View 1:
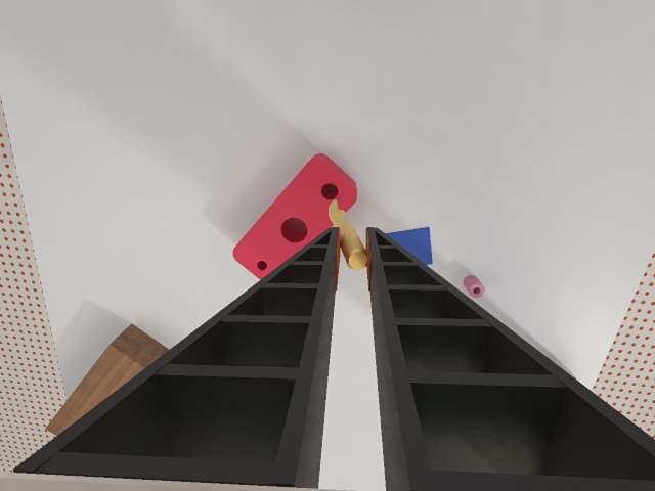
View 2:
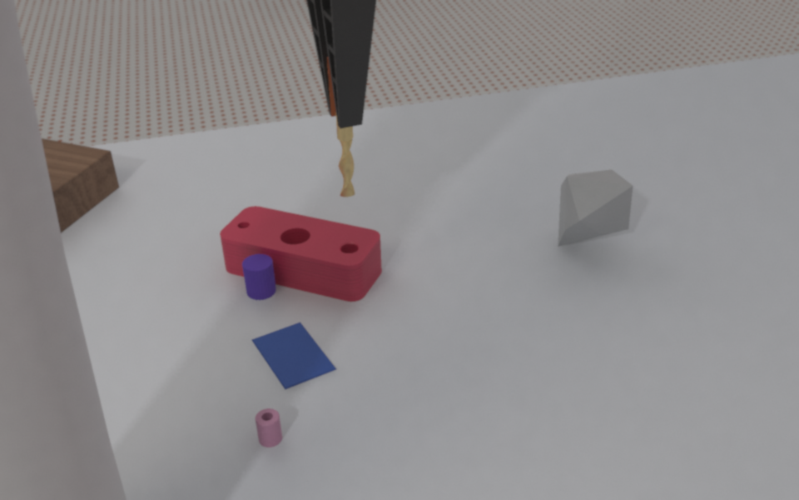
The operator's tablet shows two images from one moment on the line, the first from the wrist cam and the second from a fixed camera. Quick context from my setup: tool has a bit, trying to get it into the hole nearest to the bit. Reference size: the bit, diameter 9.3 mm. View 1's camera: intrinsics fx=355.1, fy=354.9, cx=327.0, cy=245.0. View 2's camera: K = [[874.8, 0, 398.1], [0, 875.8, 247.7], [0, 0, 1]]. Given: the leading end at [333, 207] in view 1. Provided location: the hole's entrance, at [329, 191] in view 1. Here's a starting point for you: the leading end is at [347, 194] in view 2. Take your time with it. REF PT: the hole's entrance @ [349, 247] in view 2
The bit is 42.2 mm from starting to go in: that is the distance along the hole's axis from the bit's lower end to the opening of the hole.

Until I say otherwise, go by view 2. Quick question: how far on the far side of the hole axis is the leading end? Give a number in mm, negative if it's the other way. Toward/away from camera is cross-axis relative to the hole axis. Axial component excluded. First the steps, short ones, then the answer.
View 2: leading end at [347, 194], hole at [349, 247]
View 1: leading end at [333, 207], hole at [329, 191]
Let g be the gap along the axis, d the offset away from view 2's camera, and s the offset to the right in view 2
s ≈ 1.0 mm
In view 2 it looks 32.2 mm out along the axis: 0.83 g + 0.56 d = 32.2
In view 1 it looks 5.1 mm across the axis (right is positive): -1.0 d - 0.03 s = 5.1
Solving: g = 42.3 mm, d = -5.1 mm
So: -5.1
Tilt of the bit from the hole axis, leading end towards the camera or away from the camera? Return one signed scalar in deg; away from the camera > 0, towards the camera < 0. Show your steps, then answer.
If it were straight, the bit would be seen about 60° from end-on
It's seen about 50° from end-on
Its back end leans 60 - 50 = 10° towards the camera, so its leading end points away from the camera
So: 10
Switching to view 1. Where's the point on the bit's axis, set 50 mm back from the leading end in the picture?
[347, 236]
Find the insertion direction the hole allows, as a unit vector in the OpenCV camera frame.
[0.07, -0.35, 0.93]
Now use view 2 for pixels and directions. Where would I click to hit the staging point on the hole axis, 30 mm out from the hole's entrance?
[346, 207]
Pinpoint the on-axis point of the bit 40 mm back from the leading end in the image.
[345, 141]
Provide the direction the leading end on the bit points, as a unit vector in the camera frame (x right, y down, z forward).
[-0.01, 0.72, 0.69]
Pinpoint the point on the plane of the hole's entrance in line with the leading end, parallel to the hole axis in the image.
[351, 252]
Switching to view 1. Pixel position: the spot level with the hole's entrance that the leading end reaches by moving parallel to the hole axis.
[337, 192]
